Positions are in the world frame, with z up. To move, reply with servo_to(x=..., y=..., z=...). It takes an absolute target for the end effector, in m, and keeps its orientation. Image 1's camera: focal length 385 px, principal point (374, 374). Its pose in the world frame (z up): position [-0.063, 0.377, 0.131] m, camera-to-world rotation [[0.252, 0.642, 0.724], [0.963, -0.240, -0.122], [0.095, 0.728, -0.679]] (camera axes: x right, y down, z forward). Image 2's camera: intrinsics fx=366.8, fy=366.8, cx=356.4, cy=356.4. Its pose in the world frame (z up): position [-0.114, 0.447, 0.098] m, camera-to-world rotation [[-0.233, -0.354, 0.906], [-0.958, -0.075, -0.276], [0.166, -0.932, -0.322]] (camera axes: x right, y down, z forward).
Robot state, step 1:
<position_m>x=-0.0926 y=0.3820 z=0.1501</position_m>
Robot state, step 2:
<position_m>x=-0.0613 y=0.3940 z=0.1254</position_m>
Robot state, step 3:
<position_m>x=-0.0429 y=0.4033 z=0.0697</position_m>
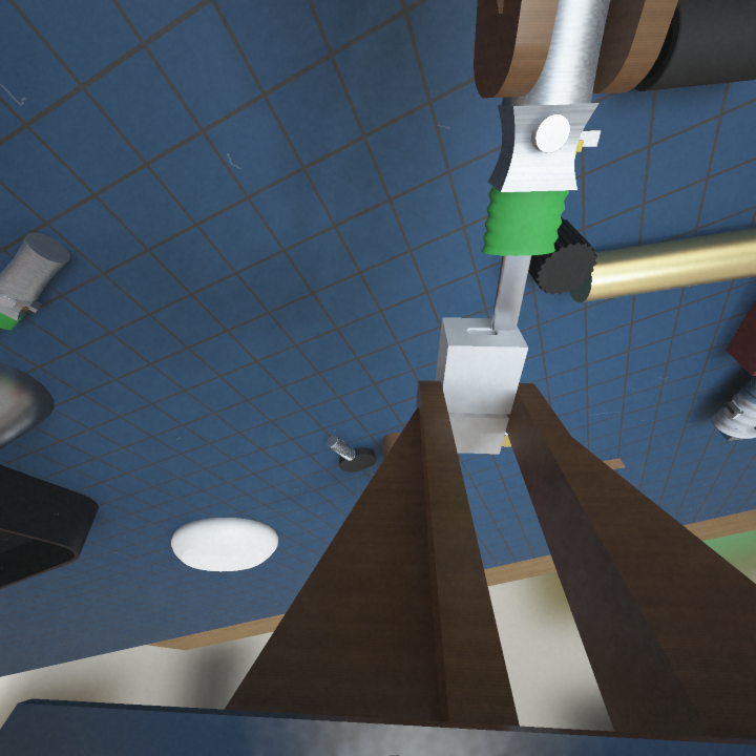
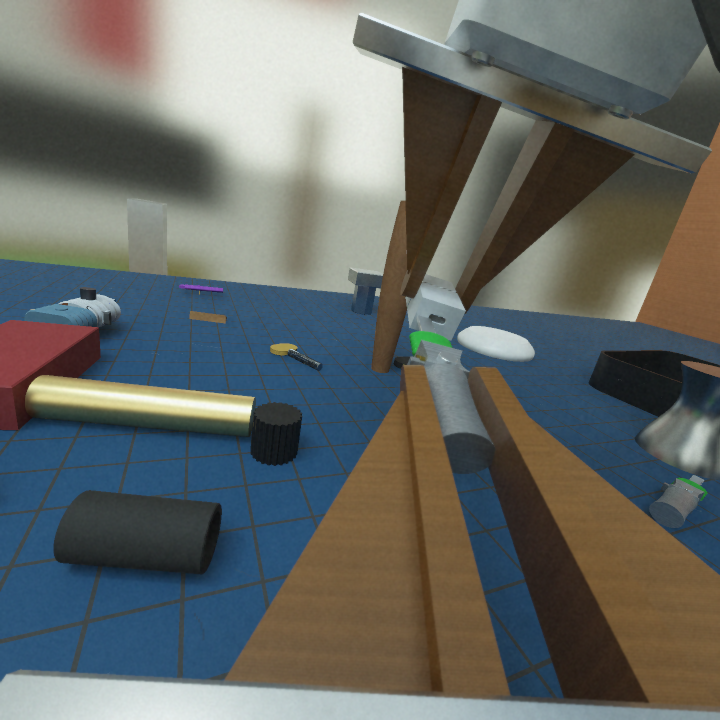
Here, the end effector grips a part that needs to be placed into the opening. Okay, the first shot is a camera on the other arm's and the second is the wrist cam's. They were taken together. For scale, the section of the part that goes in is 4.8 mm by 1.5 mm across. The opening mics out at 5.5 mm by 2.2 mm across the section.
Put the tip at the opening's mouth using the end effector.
servo_to(x=-0.0439, y=0.3991, z=0.0702)
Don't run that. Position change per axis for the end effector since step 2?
x=0.0184 y=0.0093 z=-0.0557
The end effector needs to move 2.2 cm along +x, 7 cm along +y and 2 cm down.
servo_to(x=-0.0209, y=0.4733, z=0.0497)
